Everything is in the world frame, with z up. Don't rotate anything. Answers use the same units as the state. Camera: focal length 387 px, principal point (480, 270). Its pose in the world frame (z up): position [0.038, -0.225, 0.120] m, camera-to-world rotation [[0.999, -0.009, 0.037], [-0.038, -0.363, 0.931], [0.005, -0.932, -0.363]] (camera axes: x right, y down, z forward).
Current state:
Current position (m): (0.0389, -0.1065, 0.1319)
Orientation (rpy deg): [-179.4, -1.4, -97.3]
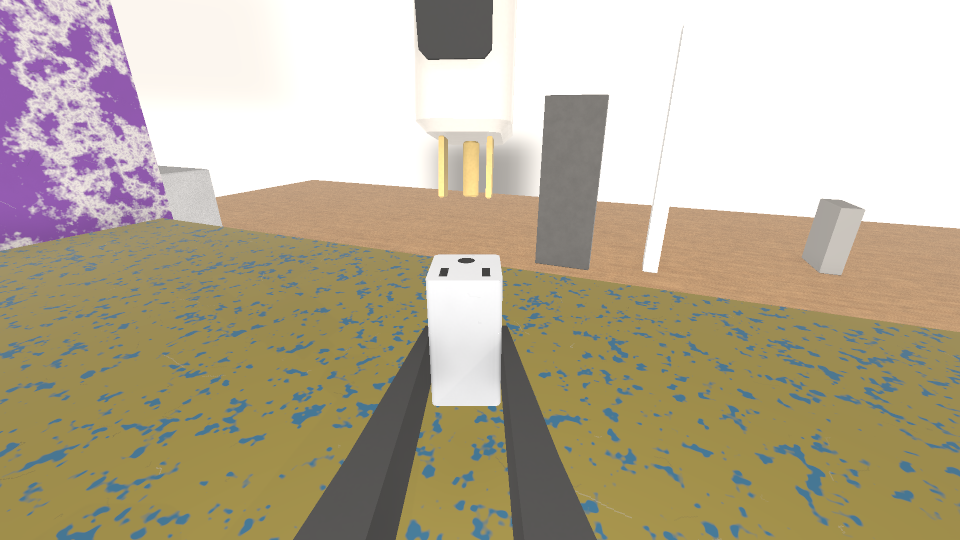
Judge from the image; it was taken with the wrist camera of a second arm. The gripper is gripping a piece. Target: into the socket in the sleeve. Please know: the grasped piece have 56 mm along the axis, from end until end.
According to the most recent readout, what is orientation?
[-179.4, -1.4, -97.3]
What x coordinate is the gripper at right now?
0.0389 m
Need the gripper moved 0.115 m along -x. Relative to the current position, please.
(-0.1150, 0.0000, 0.0000)
